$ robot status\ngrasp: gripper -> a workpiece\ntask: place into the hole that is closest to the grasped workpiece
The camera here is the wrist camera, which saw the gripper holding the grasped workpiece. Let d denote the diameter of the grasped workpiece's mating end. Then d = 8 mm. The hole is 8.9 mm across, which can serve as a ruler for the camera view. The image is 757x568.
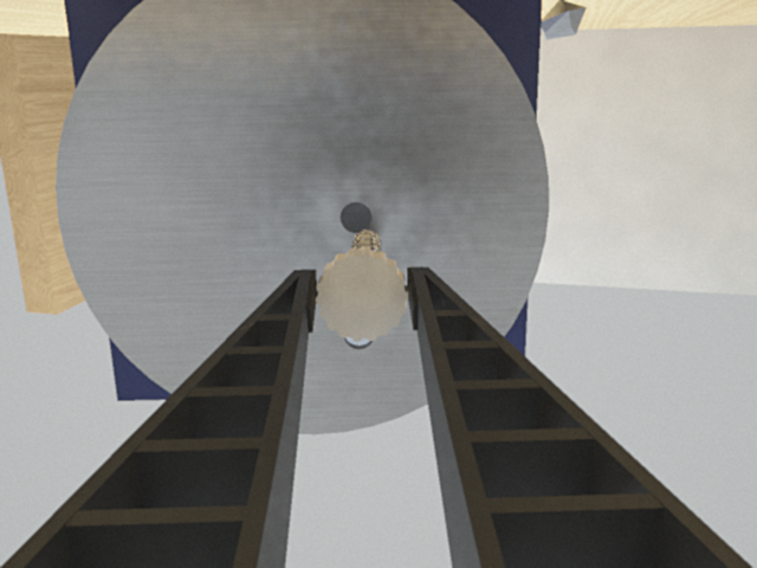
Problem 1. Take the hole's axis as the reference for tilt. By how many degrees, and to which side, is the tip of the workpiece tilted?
2° to the right
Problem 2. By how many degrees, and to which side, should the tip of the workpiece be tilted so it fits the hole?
2° to the left
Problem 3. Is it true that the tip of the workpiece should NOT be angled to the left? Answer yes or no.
no
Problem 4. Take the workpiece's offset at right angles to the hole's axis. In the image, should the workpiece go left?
Yes
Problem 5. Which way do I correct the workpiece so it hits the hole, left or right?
left
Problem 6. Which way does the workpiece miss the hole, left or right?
right
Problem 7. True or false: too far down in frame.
True
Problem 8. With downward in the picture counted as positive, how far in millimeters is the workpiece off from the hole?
+5.3 mm
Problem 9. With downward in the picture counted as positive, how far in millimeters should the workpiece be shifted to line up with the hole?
-5.3 mm
